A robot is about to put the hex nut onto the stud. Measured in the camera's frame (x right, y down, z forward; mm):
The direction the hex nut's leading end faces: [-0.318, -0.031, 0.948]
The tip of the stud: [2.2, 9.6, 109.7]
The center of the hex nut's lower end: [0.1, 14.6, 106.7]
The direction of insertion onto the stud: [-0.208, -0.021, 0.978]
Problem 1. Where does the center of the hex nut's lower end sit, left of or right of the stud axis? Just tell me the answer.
left
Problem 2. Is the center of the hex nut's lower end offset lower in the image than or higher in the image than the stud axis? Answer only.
lower
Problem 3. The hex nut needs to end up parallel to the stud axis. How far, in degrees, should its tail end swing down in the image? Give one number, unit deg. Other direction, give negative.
-1
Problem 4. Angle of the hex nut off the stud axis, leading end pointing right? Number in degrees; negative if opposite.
-7
